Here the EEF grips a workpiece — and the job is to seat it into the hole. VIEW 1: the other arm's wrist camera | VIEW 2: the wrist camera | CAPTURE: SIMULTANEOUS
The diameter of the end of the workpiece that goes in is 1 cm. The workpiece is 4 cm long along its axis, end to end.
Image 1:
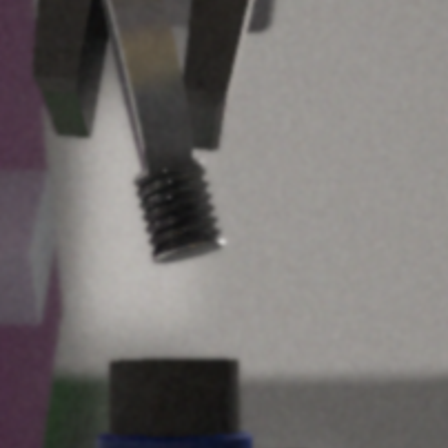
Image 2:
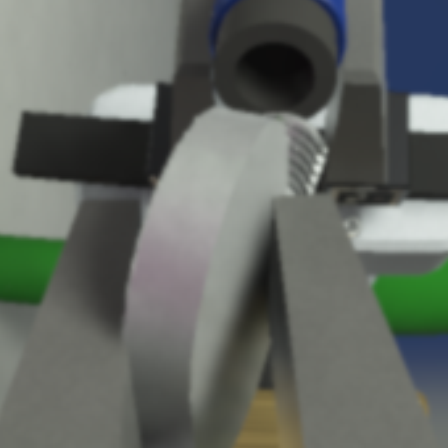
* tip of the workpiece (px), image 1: [189, 255]
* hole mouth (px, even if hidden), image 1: [174, 361]
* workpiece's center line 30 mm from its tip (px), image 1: [135, 43]
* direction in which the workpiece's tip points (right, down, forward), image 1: [0.23, 0.96, -0.15]
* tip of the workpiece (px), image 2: [286, 143]
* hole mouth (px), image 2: [274, 76]
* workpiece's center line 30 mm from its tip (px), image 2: [199, 345]
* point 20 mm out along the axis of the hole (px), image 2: [266, 175]
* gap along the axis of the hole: 13.4 mm
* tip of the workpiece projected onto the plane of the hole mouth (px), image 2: [290, 80]
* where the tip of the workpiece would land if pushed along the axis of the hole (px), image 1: [190, 360]
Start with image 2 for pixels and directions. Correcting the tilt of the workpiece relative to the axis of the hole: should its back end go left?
no
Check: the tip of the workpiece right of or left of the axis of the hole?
right
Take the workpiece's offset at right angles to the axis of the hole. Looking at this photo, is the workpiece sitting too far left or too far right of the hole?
It's sitting too far right.
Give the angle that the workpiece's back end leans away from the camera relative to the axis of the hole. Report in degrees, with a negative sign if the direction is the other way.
5
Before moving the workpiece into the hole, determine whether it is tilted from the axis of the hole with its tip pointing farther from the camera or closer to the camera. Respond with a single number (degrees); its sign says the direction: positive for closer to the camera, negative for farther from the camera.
5
